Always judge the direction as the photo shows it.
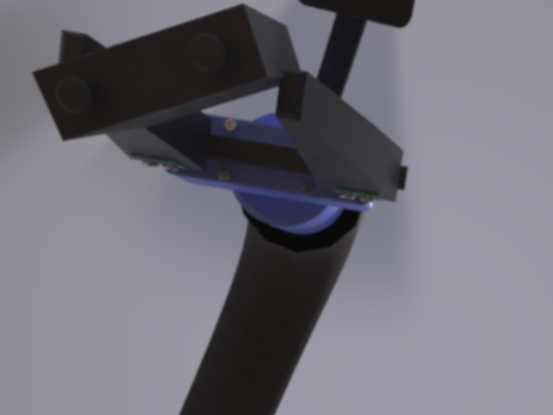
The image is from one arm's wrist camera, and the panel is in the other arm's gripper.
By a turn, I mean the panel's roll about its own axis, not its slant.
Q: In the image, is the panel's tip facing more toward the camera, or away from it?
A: toward

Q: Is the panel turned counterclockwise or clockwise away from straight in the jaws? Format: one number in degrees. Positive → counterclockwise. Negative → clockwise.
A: 25

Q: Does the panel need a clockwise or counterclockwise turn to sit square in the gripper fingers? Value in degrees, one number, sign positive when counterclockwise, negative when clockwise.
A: -25
